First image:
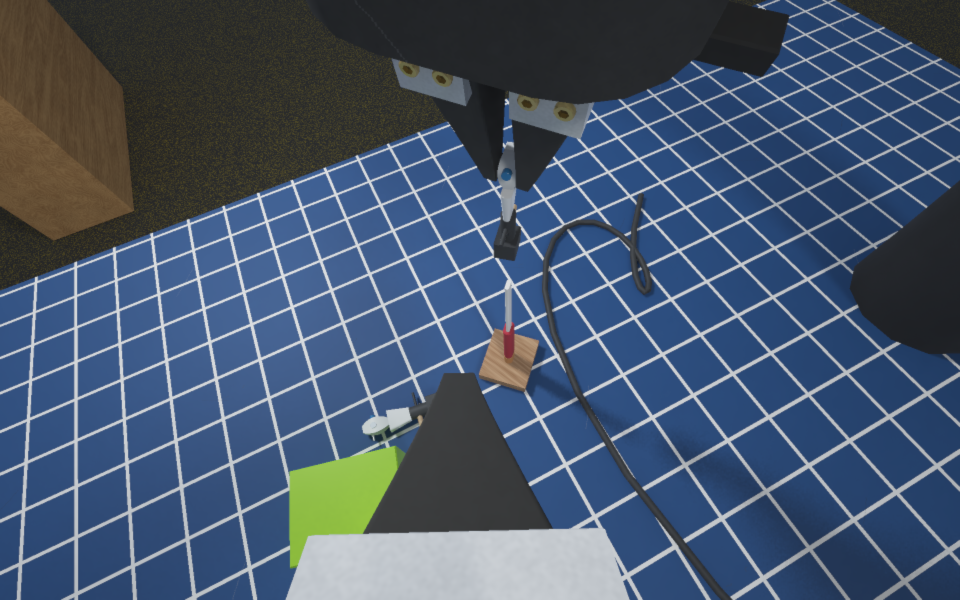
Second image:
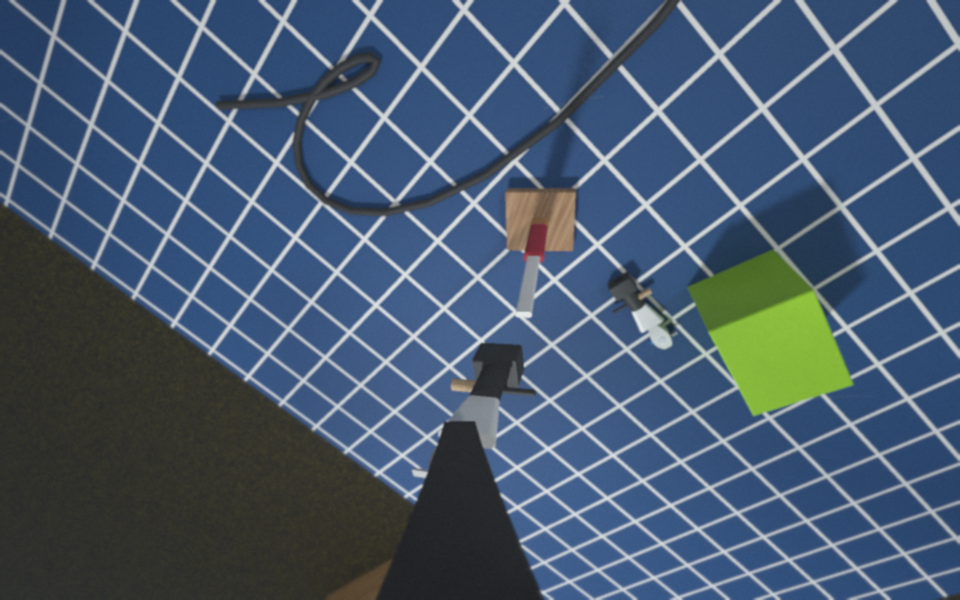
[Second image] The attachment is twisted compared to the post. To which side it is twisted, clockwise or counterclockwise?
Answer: Counterclockwise
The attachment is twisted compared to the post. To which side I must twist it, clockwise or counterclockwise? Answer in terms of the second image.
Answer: Clockwise
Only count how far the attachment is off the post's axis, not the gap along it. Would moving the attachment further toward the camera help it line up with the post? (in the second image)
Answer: Yes
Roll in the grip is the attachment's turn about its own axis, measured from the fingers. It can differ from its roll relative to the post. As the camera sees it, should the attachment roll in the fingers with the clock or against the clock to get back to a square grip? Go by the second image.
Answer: with the clock
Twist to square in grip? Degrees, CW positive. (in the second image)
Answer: +7.2°
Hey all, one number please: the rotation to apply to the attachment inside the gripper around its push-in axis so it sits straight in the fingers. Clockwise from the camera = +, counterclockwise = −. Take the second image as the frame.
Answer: 7.2°
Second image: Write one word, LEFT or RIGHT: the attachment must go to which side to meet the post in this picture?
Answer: RIGHT
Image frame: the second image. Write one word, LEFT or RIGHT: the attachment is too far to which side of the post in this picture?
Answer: LEFT
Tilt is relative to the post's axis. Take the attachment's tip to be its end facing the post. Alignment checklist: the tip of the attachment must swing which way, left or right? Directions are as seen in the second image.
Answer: left
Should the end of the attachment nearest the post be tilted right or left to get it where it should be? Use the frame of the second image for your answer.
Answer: left
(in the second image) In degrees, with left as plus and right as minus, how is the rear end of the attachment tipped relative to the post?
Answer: +6.9°
